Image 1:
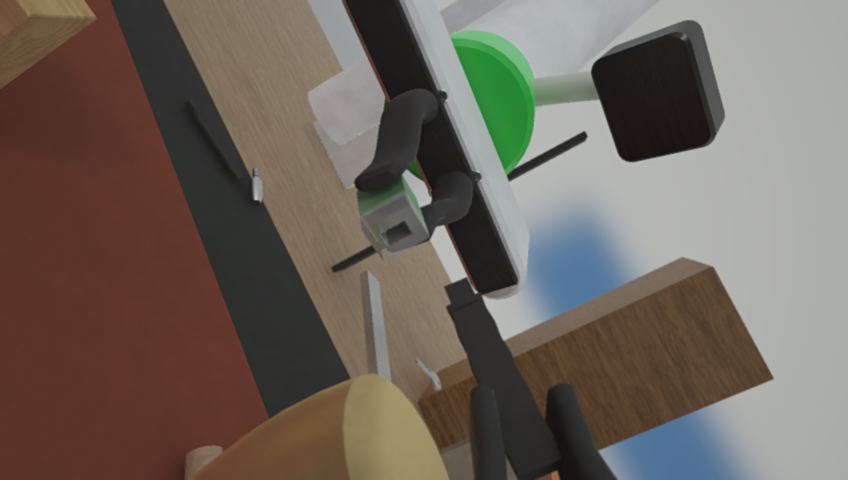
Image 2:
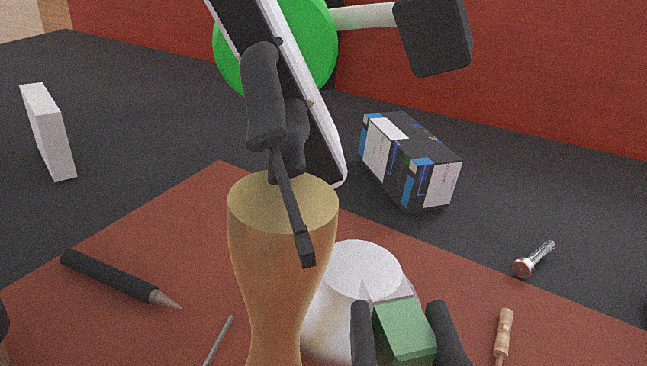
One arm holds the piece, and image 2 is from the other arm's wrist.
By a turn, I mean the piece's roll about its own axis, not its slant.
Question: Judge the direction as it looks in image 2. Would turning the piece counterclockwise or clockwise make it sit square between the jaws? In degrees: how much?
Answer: 18.2 degrees counterclockwise
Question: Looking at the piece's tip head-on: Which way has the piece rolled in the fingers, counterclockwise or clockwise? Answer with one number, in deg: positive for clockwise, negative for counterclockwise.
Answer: 18.2
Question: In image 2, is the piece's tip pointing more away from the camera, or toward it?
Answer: Toward
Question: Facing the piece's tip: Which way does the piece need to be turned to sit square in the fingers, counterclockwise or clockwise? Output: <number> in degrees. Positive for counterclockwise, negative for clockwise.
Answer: 18.2
